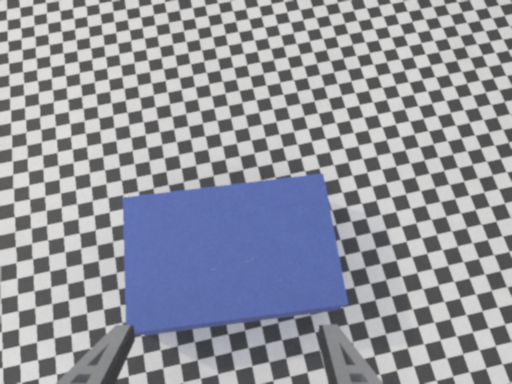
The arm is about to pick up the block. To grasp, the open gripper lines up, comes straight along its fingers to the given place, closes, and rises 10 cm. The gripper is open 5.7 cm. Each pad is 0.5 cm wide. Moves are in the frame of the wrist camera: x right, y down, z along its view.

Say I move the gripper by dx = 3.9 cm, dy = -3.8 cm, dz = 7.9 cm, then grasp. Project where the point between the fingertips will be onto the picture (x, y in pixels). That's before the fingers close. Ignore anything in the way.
(316, 203)

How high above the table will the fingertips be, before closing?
2.3 cm

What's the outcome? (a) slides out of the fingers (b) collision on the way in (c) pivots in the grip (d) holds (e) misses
b
